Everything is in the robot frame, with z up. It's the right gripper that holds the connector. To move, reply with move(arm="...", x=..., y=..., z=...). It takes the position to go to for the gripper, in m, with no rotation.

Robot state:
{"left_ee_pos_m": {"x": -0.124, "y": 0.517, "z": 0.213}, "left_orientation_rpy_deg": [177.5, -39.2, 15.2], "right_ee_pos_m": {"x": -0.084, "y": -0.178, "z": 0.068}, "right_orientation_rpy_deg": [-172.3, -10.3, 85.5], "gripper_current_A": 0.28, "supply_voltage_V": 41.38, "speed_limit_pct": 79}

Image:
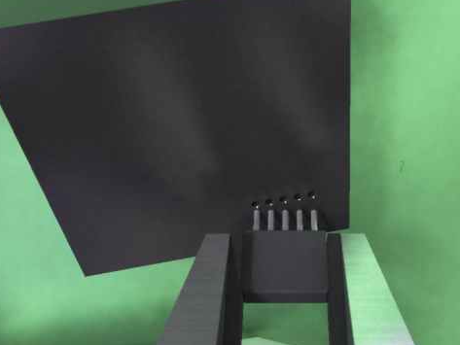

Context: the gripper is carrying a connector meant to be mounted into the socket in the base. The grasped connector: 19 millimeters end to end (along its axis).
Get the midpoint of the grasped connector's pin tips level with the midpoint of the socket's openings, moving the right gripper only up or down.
move(arm="right", x=-0.084, y=-0.178, z=0.067)

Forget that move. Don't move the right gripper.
move(arm="right", x=-0.084, y=-0.178, z=0.068)
